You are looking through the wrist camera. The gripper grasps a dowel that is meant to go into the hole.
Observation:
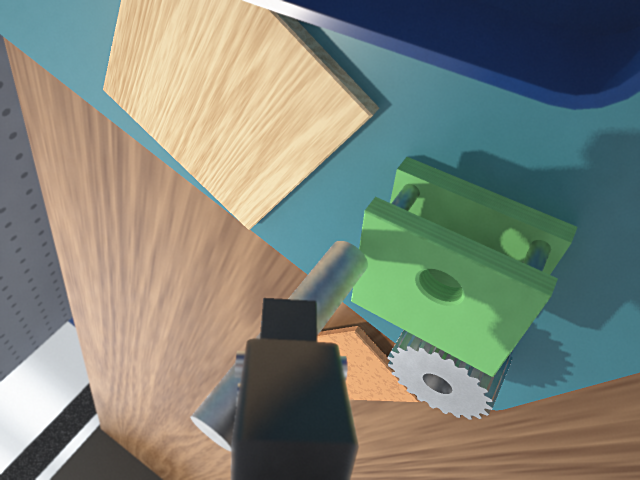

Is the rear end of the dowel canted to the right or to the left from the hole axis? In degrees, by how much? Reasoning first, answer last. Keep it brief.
Tip at x=349, y=256
50 mm back along its center line: x=229, y=410
If it were straight, that would be at x=234, y=412
The difference has a component of 5.5 px to the left
At about 4.64 px/mm, that's 5.5 / 4.64 = 1.2 mm
Its rear end leans asin(1.2 / 50) = 1° that way, so its tip points to the right
Answer: Left, 1°
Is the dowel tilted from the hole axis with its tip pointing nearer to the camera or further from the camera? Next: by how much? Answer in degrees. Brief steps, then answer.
Tip at x=349, y=256
50 mm back along its center line: x=229, y=410
If it were straight, that would be at x=234, y=412
The difference has a component of 1.6 px further from the camera
At about 1.23 px/mm, that's 1.6 / 1.23 = 1.3 mm
Its rear end leans asin(1.3 / 50) = 1° that way, so its tip points nearer to the camera
Answer: Nearer, 1°
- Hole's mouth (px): x=439, y=287
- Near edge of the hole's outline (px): x=448, y=276
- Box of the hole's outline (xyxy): [417, 270, 461, 303]
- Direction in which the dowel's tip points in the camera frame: [0.55, -0.65, 0.53]
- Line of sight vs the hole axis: 53°
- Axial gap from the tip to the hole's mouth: 5.1 mm
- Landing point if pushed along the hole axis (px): x=359, y=244
